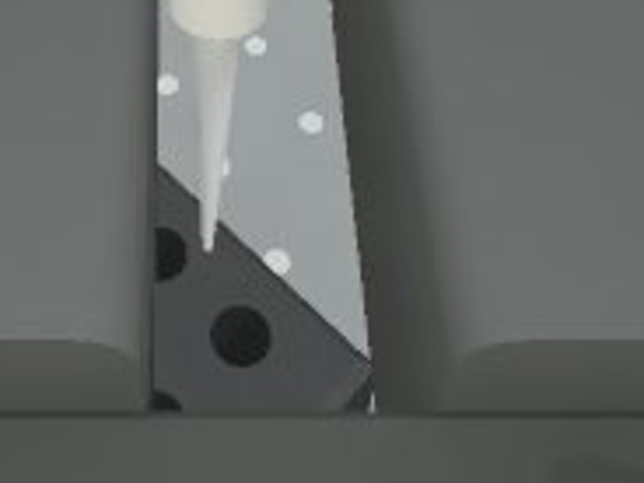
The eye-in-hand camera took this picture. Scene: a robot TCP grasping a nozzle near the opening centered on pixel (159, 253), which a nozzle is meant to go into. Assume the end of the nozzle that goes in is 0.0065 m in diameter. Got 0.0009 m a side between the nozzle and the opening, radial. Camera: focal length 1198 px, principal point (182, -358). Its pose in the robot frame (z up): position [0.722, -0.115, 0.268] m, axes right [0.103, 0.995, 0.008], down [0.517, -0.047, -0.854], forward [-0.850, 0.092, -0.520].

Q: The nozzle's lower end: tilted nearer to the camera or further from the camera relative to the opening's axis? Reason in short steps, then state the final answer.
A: If it were straight, the nozzle would be seen about 32° from end-on
It's seen about 41° from end-on
Its top leans 41 - 32 = 9° further from the camera, so its lower end points nearer to the camera
So: Nearer
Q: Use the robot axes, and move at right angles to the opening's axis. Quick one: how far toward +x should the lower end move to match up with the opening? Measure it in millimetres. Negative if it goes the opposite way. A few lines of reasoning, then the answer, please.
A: Move to the right ≈ -6.6 mm, along [0.12, 0.99, 0.00]
Move further from the camera ≈ 8.1 mm, along [-0.99, 0.12, 0.00]
x: -6.6 × 0.12 + 8.1 × -0.99 = -8.8 mm
So: -8.8
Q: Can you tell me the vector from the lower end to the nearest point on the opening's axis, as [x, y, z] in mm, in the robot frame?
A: [-8.8, -5.6, 0.0]
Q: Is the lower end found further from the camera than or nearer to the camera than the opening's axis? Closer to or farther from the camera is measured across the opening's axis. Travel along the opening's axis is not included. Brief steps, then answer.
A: Lower end at (207, 246), opening at (159, 253)
Gap along the axis ≈ 15.0 mm
Pushed straight in, it lands at (205, 310)
Its miss has a component of 55.9 px nearer to the camera
Scale that way ≈ 6.91 px/mm
Offset = 55.9 / 6.91 = 8.1 mm
So: Nearer
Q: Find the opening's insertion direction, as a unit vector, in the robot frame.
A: [0.00, 0.00, -1.00]
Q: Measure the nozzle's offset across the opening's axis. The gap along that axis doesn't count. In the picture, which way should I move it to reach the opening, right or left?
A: left
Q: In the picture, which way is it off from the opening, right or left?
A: right
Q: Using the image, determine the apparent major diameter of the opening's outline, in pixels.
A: 58 px
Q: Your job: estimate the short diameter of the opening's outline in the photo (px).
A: 55 px
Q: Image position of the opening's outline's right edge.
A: (188, 254)
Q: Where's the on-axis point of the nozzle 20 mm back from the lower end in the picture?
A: (212, 130)
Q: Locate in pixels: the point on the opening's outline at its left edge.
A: (130, 253)
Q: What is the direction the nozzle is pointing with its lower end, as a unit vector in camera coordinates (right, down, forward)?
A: [-0.02, 0.92, 0.39]
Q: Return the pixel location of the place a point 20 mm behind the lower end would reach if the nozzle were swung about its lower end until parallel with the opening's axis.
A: (210, 150)
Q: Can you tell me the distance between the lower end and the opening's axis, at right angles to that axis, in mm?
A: 10.4 mm
